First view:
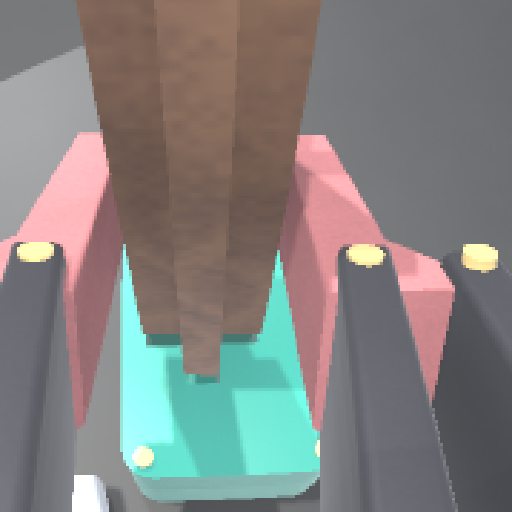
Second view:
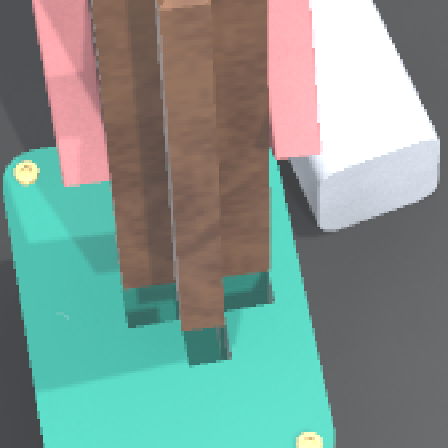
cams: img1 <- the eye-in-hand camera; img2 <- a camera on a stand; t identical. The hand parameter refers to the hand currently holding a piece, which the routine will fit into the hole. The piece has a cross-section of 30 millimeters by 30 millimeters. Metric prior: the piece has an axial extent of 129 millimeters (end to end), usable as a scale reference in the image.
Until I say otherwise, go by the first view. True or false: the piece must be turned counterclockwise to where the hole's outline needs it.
True
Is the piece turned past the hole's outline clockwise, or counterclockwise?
clockwise
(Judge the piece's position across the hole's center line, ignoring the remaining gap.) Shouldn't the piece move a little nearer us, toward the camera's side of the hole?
No
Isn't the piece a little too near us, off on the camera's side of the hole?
Yes
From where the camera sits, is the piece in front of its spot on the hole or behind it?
in front
